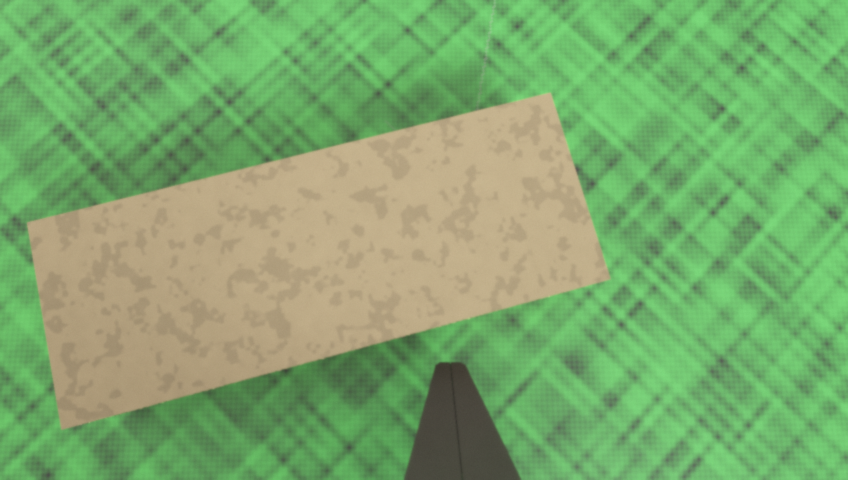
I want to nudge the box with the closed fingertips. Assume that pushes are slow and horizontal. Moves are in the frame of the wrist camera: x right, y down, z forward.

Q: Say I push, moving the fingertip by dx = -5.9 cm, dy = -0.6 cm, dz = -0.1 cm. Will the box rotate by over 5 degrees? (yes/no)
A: yes
